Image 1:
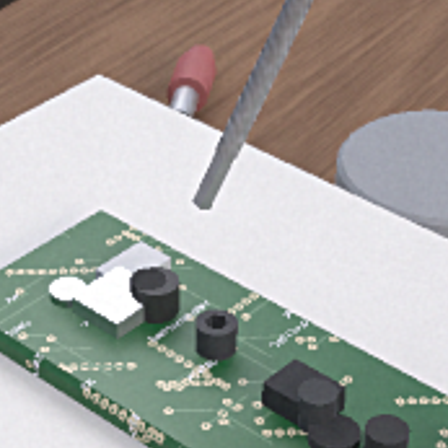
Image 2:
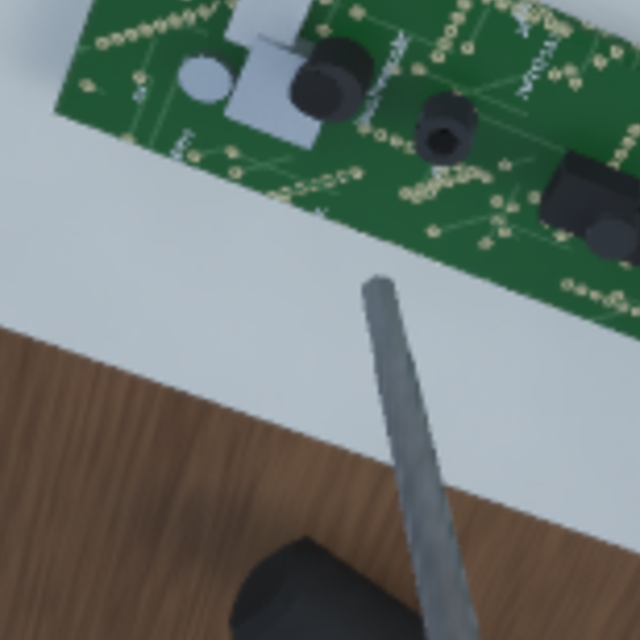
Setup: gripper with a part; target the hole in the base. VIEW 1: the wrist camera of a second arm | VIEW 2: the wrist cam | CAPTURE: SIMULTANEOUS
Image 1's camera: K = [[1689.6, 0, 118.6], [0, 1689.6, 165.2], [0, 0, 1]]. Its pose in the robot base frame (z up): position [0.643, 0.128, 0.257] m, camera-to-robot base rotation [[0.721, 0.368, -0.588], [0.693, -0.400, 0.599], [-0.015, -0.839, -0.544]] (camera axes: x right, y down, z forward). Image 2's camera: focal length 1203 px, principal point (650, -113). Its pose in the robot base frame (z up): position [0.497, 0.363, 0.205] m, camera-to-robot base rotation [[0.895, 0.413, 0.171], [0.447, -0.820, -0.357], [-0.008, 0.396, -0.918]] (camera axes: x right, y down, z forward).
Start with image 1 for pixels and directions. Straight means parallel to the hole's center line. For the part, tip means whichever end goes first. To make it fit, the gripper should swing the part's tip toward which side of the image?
Right

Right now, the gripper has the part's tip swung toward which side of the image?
Left

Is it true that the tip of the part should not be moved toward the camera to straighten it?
No

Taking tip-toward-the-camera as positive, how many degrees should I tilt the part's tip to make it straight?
4 degrees

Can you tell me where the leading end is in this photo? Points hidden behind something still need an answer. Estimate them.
(201, 204)

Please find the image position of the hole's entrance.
(216, 322)

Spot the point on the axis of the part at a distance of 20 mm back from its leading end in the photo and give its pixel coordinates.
(252, 98)

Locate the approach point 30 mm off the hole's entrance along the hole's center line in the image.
(220, 156)

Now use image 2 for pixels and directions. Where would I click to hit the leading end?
(377, 287)

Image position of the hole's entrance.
(442, 142)

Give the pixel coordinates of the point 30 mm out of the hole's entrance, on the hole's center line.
(384, 348)

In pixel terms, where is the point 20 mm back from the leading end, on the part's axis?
(413, 453)

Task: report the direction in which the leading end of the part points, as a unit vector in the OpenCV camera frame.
[-0.34, -0.36, 0.87]

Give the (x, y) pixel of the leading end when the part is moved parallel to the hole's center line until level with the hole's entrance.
(420, 147)

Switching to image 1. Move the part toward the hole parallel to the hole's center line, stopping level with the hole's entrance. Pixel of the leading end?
(200, 321)

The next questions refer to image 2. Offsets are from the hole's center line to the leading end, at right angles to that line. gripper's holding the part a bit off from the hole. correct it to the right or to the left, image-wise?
to the right

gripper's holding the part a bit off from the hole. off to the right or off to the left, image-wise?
to the left

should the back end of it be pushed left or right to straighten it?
left
